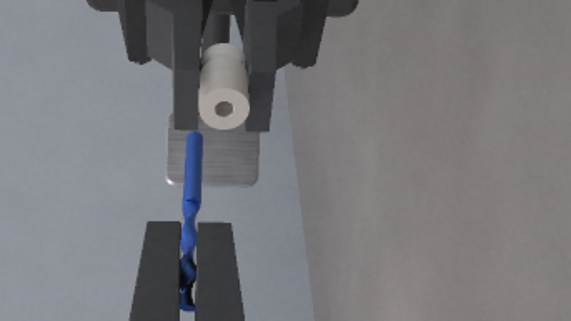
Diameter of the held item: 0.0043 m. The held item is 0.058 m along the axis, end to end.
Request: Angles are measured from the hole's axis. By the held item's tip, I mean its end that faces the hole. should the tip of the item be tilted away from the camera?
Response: no
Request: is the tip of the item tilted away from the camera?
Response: yes
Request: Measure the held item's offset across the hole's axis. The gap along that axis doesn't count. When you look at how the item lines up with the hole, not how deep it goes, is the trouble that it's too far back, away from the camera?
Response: No
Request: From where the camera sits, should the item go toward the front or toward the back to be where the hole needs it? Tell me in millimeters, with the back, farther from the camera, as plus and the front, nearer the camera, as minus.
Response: +6.1 mm
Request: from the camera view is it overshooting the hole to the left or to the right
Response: to the left
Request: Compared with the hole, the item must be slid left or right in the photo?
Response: Right
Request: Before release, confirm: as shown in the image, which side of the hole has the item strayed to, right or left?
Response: Left
